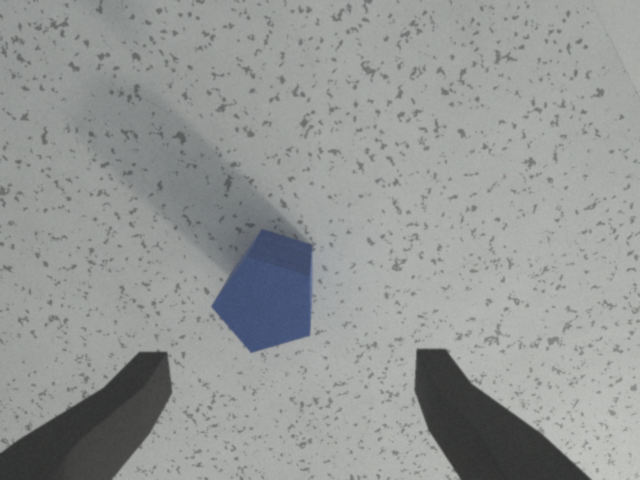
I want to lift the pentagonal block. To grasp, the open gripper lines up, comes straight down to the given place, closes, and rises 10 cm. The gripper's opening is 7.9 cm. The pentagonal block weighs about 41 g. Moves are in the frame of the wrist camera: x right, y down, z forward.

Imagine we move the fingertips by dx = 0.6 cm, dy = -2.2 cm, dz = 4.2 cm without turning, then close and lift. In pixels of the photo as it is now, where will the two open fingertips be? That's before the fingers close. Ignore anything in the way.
(219, 289) and (406, 286)

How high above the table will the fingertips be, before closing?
2.6 cm

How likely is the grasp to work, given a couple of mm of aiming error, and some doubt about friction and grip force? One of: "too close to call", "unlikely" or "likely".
too close to call
